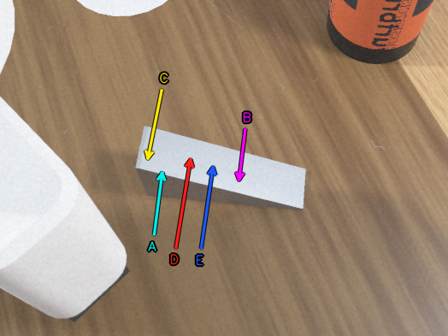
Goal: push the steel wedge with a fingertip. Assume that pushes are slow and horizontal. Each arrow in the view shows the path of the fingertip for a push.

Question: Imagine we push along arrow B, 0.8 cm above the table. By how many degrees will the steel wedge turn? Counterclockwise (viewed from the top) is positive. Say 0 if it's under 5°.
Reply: -34

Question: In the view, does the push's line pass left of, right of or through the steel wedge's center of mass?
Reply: Right of it

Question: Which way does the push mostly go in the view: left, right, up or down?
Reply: down
